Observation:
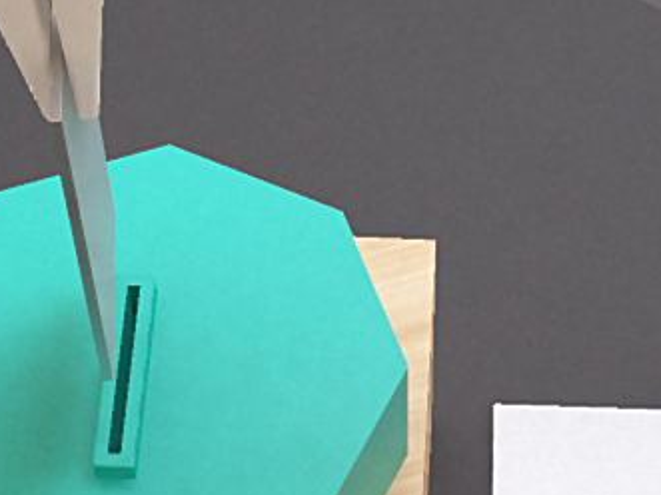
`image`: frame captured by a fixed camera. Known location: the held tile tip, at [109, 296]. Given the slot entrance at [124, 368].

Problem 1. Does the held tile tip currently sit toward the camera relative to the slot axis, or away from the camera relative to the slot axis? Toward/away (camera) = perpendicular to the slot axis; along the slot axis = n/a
away

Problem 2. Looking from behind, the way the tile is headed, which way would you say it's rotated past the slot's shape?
Counterclockwise.

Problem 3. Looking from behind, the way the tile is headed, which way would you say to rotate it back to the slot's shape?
Clockwise.
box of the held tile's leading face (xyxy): [102, 214, 115, 381]
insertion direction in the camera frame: [-0.02, 0.44, 0.90]
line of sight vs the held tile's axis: 36°
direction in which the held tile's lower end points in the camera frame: [-0.02, 0.44, 0.90]
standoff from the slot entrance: 14.8 mm
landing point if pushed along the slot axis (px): [116, 335]
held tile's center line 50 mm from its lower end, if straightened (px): [81, 149]
